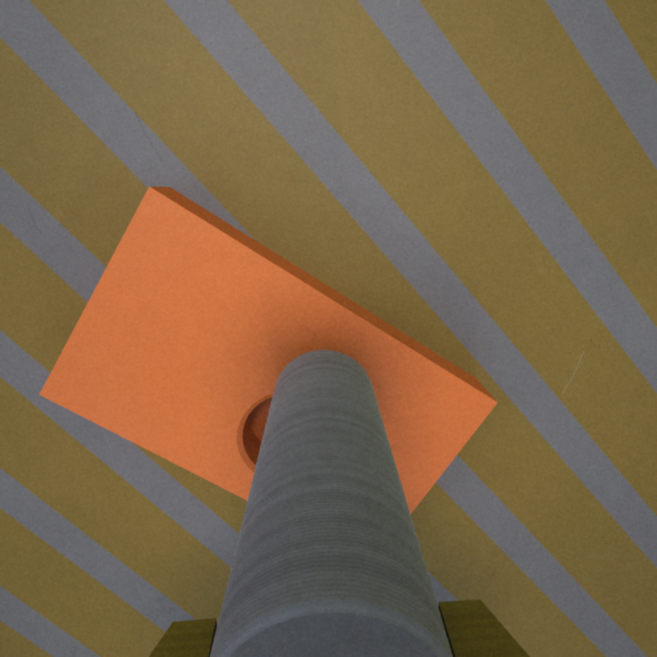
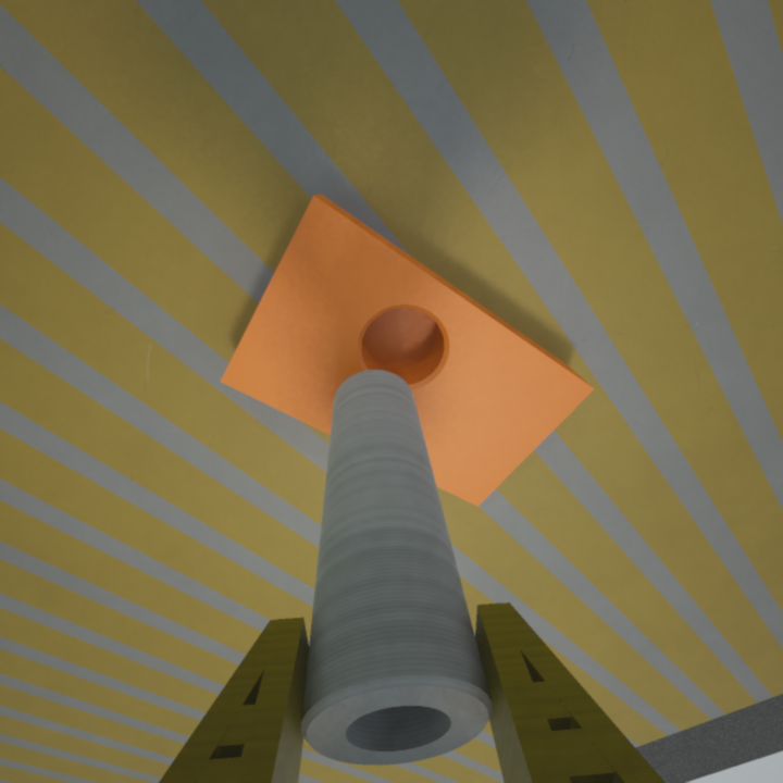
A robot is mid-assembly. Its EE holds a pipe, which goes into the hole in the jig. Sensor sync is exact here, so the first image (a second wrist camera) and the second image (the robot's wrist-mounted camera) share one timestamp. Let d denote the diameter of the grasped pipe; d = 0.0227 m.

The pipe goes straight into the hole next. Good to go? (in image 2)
Not yet. Shift the pipe 10 mm right and 13 mm towards the camera. Then guide it straight in.
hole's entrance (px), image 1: (289, 439)
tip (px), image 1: (323, 397)
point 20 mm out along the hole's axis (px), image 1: (286, 486)
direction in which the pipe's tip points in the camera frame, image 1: [-0.02, -0.24, 0.97]
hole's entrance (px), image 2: (403, 350)
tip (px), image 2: (374, 406)
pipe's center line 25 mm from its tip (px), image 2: (378, 465)
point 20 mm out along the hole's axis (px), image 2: (410, 382)
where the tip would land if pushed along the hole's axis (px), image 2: (374, 394)
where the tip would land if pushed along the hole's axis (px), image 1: (322, 386)
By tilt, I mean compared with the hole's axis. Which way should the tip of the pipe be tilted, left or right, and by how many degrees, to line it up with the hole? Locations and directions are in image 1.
Left, 2 degrees
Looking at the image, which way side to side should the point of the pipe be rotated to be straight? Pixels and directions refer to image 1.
Left
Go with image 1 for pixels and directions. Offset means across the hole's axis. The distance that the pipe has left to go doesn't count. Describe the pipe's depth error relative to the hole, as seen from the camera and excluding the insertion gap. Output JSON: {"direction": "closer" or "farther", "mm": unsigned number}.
{"direction": "closer", "mm": 14}
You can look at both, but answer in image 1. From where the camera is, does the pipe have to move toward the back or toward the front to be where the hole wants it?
back
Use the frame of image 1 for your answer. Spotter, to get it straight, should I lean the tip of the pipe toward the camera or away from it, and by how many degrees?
Toward the camera, 2°
